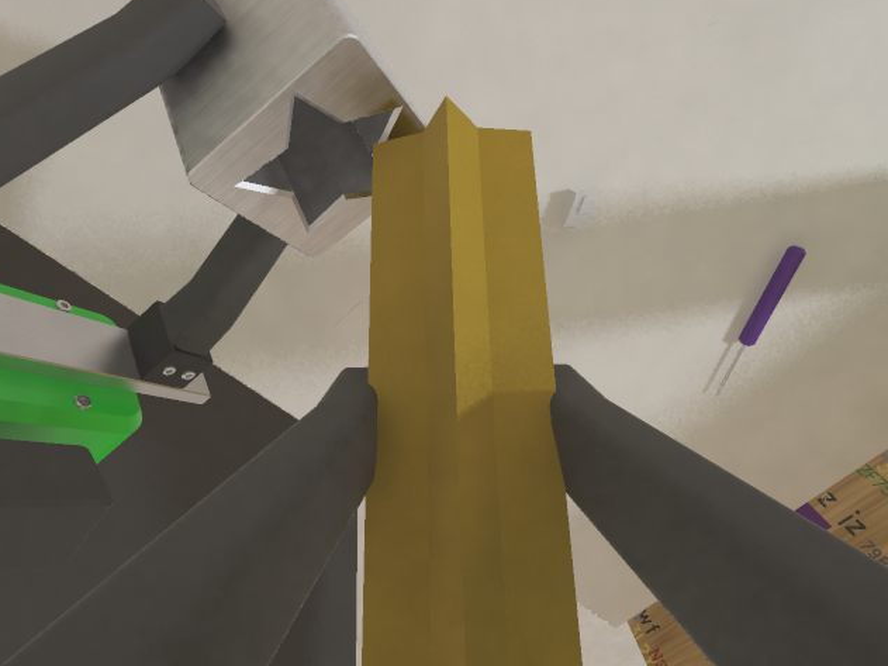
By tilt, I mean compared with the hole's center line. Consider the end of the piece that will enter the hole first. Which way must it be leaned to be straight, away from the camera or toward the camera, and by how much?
Away from the camera, 3°
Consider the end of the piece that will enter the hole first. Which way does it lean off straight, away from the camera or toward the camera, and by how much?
Toward the camera, 3°
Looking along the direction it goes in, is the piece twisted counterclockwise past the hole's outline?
No.
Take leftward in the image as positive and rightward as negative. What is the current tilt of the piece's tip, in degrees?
-25°
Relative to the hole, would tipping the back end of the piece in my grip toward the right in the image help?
Yes
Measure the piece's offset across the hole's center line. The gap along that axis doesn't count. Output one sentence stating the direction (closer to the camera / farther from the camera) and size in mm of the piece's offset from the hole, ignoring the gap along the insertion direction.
The piece is 10.1 mm farther from the camera.
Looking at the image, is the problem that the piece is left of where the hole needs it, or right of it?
It's right of it.
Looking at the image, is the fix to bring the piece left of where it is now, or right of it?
The fix is to bring it left.
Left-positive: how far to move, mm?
25.5 mm
